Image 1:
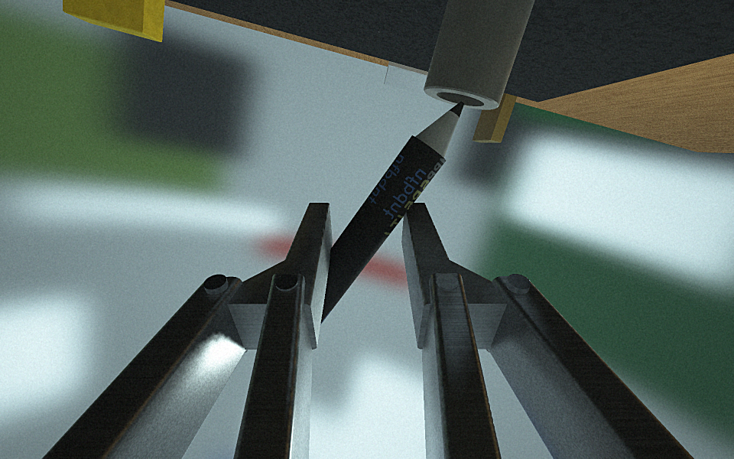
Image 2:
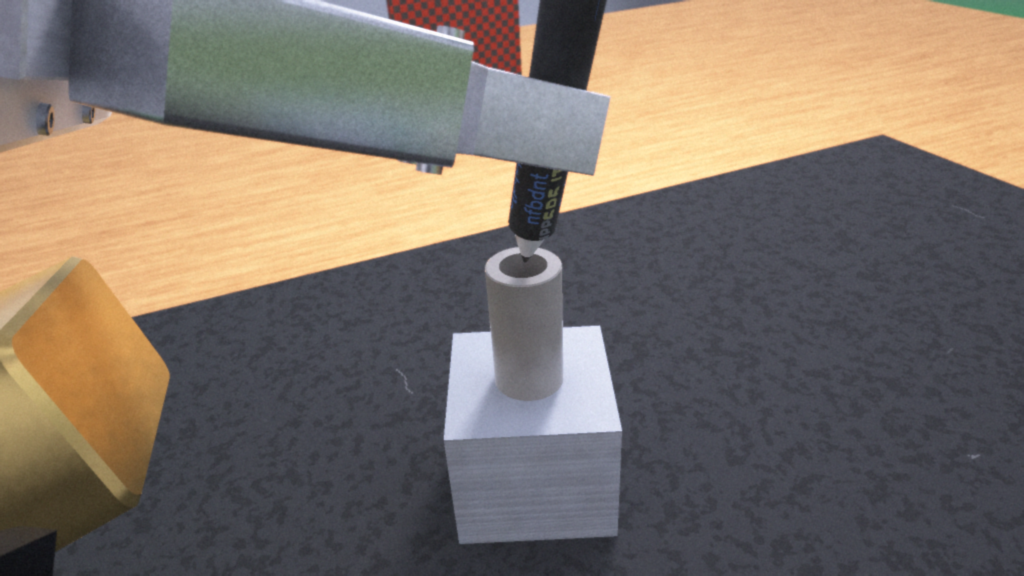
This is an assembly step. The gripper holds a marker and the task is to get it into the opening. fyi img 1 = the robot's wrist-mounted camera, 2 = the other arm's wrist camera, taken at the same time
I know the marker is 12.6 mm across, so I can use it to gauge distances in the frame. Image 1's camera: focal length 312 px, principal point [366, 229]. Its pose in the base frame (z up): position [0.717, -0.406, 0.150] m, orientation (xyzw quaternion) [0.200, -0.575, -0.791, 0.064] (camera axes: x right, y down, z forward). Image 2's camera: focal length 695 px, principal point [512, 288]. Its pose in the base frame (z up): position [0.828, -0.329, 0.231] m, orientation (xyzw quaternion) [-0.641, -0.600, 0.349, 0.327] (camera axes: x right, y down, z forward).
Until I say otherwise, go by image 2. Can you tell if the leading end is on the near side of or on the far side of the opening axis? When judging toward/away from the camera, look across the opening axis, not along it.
Far side
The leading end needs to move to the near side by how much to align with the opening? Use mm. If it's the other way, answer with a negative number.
+1.6
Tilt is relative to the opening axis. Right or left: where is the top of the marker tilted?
right
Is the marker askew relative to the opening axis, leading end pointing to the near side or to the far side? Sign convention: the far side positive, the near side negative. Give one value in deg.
+19
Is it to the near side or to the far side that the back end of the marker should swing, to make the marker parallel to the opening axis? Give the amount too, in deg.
Far side, 19°
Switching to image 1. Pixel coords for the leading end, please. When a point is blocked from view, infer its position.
[462, 102]
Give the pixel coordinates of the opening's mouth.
[459, 99]
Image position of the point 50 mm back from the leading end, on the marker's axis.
[361, 238]
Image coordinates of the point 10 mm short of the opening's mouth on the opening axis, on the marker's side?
[448, 135]
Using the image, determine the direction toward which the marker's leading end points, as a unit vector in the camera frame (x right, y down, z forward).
[0.58, -0.78, -0.24]
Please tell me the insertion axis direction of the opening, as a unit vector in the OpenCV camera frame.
[0.24, -0.93, -0.26]
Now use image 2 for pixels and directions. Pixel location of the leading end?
[525, 260]
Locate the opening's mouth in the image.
[523, 265]
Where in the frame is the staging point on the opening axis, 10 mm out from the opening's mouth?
[521, 233]
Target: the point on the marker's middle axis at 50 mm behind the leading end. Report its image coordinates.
[551, 115]
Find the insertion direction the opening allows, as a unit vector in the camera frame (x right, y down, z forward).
[0.05, 0.84, 0.54]
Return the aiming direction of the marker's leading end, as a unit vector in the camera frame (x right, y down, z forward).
[-0.10, 0.61, 0.79]
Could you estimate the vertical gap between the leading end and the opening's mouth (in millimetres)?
0.4 mm
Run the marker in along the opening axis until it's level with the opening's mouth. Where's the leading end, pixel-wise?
[525, 261]
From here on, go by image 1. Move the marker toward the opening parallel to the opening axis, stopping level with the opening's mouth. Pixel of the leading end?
[463, 101]
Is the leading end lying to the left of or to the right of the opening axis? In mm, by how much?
Right, 1.0 mm
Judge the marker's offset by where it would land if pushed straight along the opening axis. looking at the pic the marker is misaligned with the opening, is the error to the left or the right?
to the right
